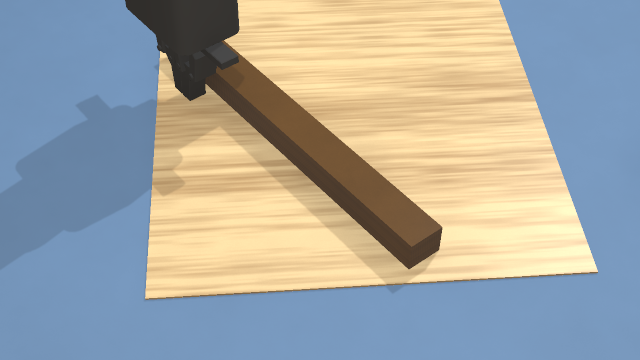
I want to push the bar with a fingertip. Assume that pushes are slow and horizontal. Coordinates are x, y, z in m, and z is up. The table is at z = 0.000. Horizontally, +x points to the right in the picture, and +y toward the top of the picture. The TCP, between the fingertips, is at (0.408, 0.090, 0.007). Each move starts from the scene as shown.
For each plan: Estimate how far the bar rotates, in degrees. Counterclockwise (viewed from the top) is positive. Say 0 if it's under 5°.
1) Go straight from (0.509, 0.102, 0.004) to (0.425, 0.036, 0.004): 28
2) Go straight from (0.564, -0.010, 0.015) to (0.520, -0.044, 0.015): -17
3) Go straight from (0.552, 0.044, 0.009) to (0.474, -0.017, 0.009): -26
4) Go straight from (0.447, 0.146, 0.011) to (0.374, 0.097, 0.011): 25
